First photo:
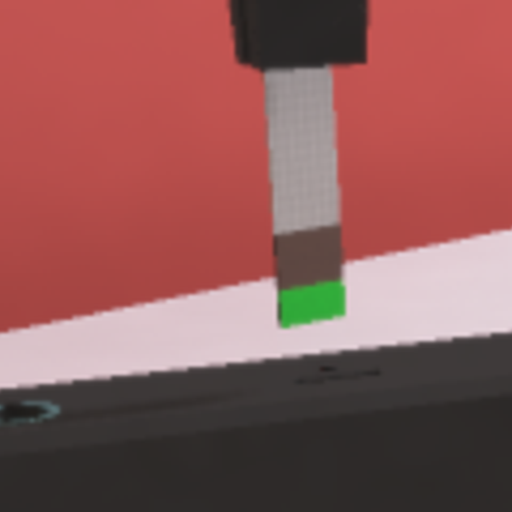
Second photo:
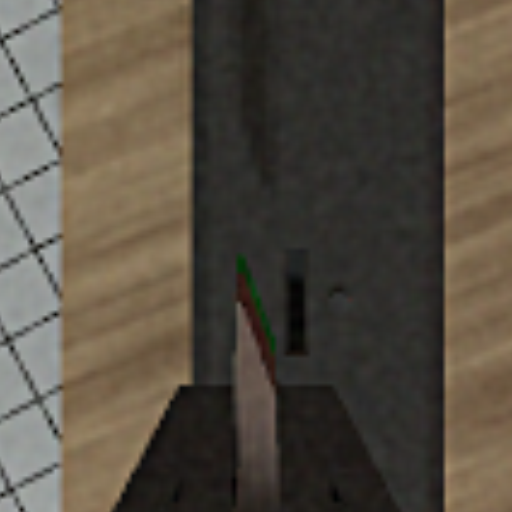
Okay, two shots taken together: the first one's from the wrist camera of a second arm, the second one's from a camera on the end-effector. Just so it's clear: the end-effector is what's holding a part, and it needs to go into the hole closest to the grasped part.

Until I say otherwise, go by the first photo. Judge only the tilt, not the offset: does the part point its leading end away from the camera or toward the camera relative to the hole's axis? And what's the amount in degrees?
0 deg
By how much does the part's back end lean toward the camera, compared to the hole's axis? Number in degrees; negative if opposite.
0
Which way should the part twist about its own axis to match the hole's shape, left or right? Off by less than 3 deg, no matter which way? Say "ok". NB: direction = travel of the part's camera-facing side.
left
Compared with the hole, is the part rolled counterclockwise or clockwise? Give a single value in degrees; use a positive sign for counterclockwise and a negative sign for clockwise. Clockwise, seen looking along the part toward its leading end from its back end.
20
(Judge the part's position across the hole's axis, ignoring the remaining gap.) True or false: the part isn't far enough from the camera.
True
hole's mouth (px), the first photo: [338, 376]
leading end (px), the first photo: [312, 322]
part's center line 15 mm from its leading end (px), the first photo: [304, 181]
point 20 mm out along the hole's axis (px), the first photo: [327, 193]
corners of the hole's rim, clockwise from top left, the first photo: [294, 379], [377, 370], [381, 373], [298, 383]
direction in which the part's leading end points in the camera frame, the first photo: [0.05, 0.97, 0.25]
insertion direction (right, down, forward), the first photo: [0.05, 0.97, 0.25]
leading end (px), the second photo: [256, 298]
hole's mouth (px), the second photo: [295, 301]
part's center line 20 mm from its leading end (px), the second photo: [256, 408]
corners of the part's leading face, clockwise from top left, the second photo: [236, 255], [243, 253], [275, 341], [268, 343]
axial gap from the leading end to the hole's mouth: 7 mm
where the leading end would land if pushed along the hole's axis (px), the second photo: [256, 265]
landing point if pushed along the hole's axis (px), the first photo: [316, 387]
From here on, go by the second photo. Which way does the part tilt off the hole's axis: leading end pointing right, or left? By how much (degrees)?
0 deg
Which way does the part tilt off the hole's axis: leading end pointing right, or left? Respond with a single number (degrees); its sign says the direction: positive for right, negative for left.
0
